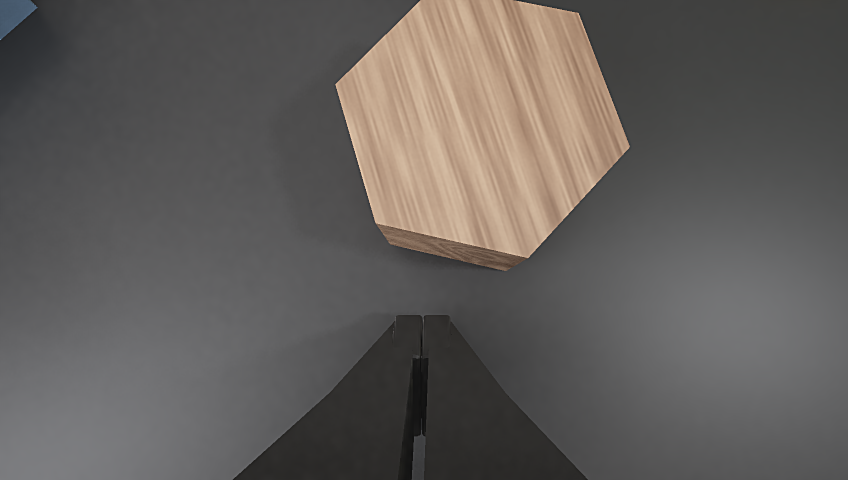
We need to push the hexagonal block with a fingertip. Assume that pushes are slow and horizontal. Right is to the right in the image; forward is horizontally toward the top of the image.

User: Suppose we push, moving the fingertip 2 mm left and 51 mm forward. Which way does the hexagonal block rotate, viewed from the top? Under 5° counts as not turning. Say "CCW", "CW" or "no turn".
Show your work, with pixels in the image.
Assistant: The push goes from (423, 351) to (416, 154).
In the image, it goes mostly up.
The center of mass is at (474, 141). Projected to the push's height, it's at (471, 154).
The push's line passes left of the center of mass.
Pushing up, left of the center of mass, turns it clockwise.
Answer: CW

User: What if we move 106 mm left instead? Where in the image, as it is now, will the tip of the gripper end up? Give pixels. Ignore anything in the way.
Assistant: (13, 350)
